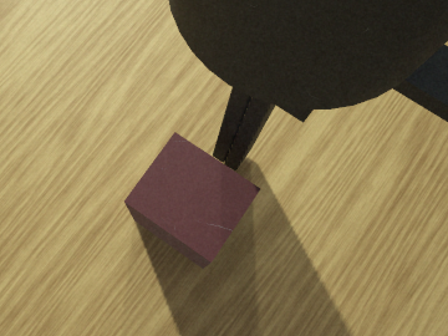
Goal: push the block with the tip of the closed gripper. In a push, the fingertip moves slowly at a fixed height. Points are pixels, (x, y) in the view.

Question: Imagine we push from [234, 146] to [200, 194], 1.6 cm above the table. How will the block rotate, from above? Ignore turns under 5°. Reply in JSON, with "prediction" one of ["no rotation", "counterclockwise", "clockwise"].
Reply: {"prediction": "no rotation"}
